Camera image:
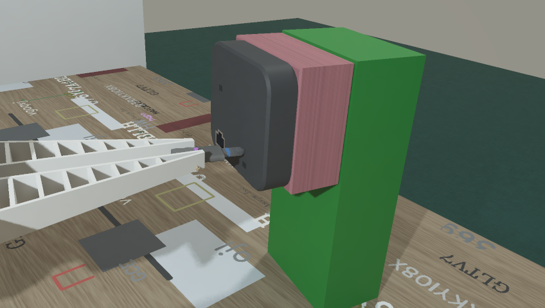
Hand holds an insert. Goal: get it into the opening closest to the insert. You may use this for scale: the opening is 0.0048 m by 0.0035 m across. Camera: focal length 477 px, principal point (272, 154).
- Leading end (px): (243, 150)
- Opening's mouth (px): (244, 165)
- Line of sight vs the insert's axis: 69.1 degrees
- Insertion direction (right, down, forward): [0.88, -0.16, 0.45]

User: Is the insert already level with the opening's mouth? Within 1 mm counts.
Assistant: Yes
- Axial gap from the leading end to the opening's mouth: 0.3 mm
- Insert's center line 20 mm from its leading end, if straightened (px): (209, 156)
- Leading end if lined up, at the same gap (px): (243, 165)
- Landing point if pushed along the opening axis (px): (243, 150)

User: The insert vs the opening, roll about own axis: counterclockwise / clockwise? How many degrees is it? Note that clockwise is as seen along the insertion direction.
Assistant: Hard to tell from this view: probably between 48.0 degrees clockwise and 13.0 degrees counterclockwise. I'd look again from closer, or from another side.

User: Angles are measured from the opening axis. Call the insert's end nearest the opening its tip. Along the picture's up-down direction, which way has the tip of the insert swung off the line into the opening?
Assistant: Downward

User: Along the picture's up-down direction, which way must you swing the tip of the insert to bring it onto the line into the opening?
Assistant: Upward

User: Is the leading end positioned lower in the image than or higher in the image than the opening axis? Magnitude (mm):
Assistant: Higher, 7.8 mm

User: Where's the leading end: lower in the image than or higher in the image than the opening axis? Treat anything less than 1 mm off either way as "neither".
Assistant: Higher

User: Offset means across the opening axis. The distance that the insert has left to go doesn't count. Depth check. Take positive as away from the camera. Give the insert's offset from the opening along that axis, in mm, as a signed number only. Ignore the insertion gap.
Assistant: -3.2

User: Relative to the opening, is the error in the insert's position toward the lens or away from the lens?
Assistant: Toward the lens

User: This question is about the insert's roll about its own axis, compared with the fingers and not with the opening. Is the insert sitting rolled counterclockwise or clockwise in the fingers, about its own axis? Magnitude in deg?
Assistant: Hard to tell from this view: somewhere between 46.0 degrees clockwise and 15.0 degrees counterclockwise. A closer look or another angle would help.
